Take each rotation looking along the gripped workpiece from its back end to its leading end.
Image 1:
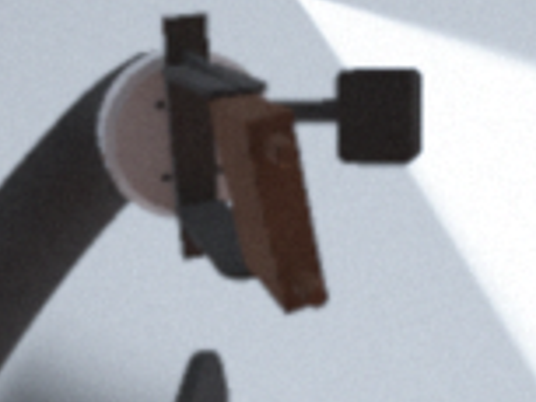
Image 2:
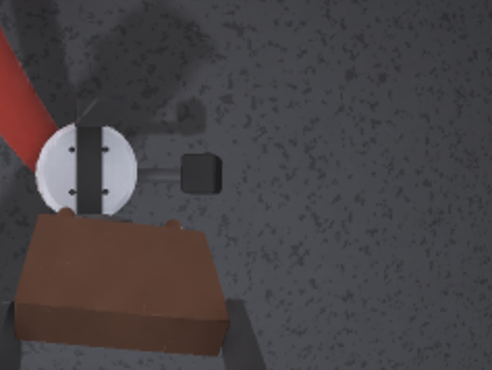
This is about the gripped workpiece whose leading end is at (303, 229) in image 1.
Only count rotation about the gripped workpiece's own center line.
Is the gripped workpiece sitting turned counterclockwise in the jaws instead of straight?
No
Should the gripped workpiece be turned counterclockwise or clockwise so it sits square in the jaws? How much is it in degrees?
8° counterclockwise
